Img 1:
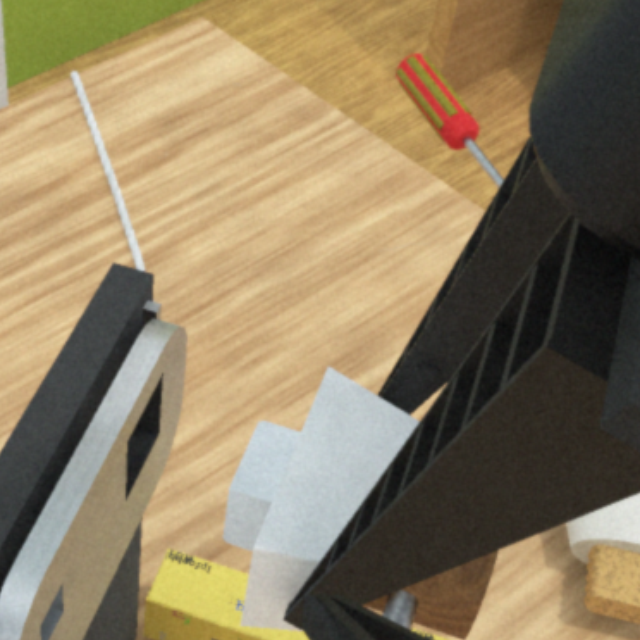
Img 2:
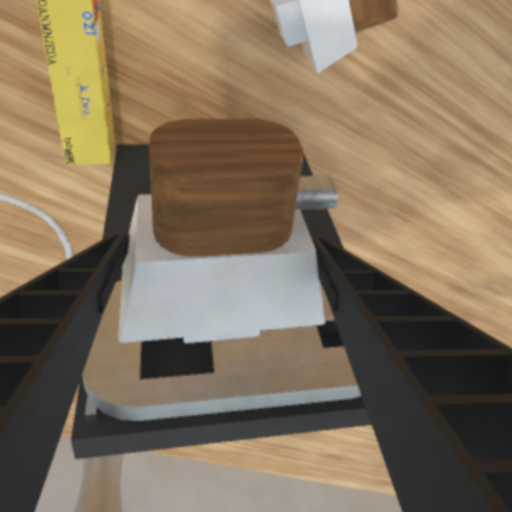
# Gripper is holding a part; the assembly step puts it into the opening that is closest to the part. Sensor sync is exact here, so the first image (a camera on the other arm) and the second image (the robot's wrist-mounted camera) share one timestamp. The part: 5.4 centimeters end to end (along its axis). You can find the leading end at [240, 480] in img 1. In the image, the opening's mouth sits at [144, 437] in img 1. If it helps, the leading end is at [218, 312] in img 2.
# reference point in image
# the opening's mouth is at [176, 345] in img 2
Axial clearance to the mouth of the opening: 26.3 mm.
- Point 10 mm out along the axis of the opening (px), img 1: [184, 450]
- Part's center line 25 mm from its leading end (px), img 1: [353, 517]
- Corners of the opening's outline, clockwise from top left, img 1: [163, 372], [159, 434], [125, 502], [127, 442]
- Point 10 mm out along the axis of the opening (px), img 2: [176, 324]
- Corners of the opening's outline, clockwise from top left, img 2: [142, 320], [209, 316], [214, 372], [139, 379]
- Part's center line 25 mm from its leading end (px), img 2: [221, 243]
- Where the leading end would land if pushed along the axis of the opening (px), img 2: [215, 371]
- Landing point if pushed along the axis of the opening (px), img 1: [126, 443]
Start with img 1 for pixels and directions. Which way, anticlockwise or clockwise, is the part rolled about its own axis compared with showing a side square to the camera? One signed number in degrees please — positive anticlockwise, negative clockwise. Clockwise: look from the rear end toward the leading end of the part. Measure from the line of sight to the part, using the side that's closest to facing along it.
-36
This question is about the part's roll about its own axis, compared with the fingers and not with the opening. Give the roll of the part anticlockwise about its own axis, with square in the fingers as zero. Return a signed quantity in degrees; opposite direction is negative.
6
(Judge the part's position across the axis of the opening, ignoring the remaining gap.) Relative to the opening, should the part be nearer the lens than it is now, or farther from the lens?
Farther
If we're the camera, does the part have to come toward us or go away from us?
away from us
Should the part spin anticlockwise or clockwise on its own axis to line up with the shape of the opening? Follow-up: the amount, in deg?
Clockwise, 1°
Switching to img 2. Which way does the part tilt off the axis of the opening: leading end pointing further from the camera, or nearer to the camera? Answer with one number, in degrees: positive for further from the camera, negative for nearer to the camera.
0
